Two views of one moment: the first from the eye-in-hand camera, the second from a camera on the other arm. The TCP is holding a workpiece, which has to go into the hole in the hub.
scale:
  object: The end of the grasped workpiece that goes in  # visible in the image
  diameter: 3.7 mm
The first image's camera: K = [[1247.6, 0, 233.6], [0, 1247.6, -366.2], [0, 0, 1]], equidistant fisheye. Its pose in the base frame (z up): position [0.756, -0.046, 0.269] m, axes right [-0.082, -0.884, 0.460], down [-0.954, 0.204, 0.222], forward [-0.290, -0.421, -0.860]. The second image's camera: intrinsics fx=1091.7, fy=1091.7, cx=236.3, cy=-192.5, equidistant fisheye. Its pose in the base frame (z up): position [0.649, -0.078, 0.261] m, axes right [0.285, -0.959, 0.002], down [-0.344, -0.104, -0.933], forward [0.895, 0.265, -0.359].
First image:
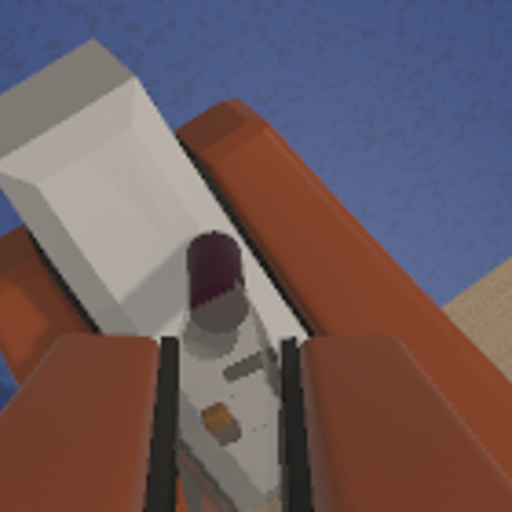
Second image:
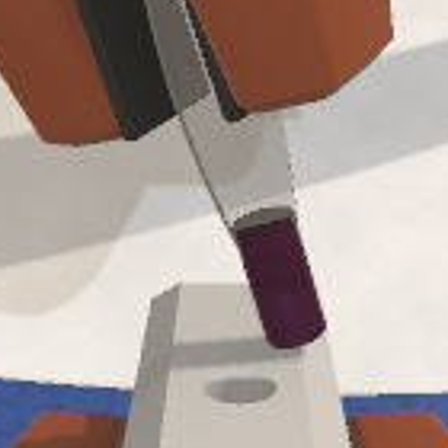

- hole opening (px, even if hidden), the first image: (211, 335)
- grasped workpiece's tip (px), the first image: (213, 253)
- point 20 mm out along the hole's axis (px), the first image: (304, 459)
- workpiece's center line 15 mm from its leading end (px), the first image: (224, 368)
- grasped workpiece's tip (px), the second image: (297, 334)
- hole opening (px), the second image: (240, 387)
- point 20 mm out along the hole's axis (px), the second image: (240, 38)
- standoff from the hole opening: 1 mm
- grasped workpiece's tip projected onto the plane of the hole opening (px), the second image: (297, 345)
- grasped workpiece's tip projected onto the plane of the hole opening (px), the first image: (210, 249)
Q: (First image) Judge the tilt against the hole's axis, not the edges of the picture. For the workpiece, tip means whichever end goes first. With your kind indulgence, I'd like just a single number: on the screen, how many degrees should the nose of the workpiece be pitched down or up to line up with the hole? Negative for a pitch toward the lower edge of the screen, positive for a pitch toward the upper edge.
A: -9°
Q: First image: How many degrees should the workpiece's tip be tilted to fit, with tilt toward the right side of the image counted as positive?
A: -13°
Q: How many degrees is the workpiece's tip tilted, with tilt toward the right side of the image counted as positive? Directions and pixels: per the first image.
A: 13°
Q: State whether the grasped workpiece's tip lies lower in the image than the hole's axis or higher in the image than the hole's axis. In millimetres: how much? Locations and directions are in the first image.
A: higher, 7 mm
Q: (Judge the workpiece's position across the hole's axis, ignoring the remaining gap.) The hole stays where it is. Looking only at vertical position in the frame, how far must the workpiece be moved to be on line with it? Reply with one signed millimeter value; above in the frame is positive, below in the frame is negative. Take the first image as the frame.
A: -7 mm
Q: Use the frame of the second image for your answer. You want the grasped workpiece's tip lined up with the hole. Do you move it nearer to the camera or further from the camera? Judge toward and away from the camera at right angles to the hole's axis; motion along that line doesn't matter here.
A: nearer
